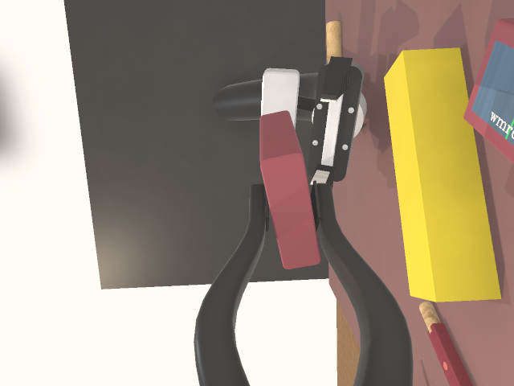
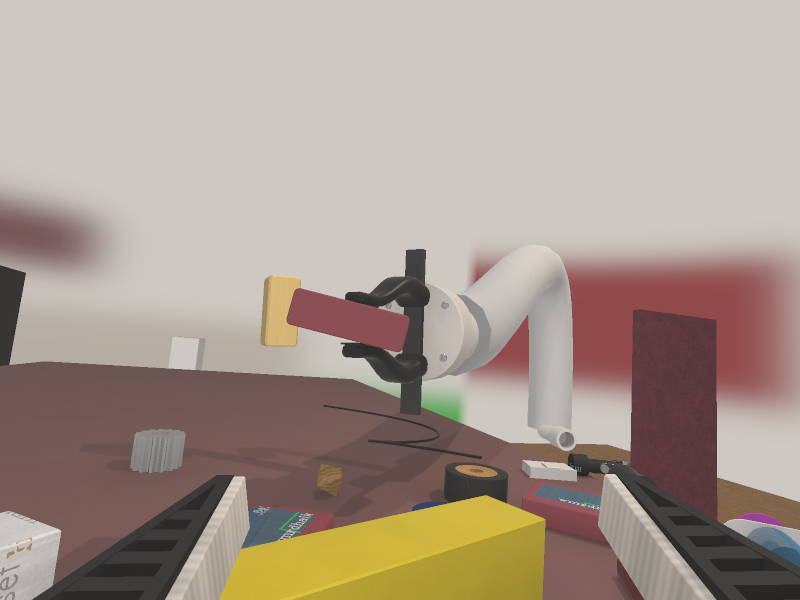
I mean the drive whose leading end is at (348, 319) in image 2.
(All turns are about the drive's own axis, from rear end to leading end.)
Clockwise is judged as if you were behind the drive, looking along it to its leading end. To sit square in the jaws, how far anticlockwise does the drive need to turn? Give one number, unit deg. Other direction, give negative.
-12
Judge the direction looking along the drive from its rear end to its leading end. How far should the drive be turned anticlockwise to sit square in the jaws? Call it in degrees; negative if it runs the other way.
-12
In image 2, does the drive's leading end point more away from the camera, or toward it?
Toward
